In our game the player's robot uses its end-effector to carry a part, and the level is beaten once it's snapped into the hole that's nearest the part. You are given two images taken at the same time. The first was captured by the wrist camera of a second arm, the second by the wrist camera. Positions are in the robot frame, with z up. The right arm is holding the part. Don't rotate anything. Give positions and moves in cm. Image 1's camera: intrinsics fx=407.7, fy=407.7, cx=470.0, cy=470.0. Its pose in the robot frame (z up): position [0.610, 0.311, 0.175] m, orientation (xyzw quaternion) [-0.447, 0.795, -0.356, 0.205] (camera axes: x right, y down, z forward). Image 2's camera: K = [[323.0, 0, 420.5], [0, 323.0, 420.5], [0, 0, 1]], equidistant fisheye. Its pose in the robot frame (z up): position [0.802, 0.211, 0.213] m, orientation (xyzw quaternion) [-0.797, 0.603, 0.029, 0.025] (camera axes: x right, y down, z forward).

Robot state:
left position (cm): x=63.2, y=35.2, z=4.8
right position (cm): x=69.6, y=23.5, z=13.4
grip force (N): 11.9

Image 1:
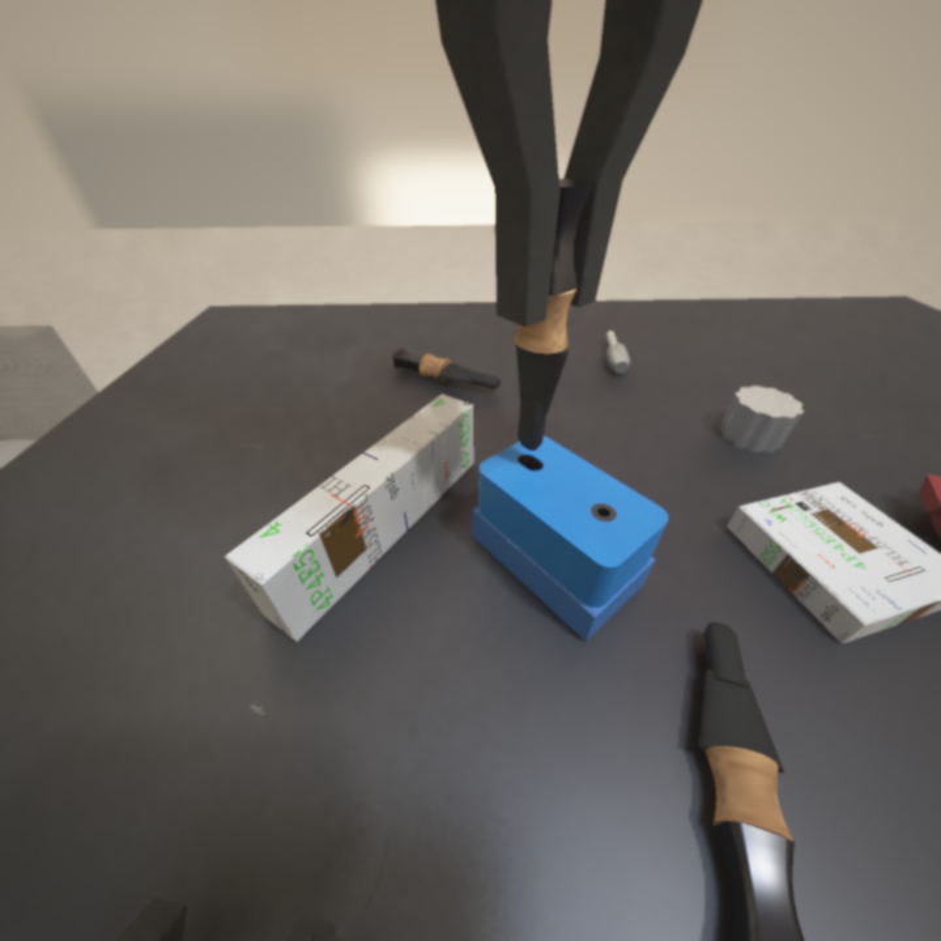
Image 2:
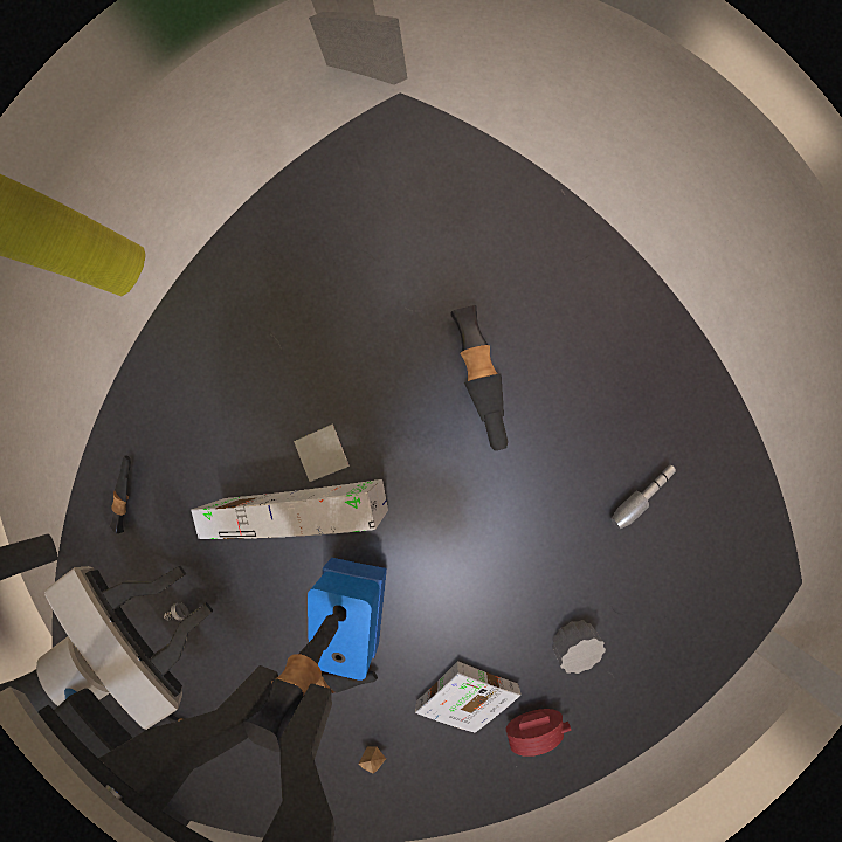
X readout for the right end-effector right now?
69.6 cm
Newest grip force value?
11.9 N
